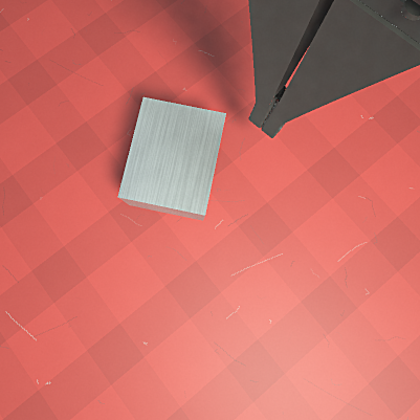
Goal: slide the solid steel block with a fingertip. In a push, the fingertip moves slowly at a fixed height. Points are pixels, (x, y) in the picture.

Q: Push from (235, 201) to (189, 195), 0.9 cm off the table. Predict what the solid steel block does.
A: It slides, and turns clockwise by about 25° (seen from above).
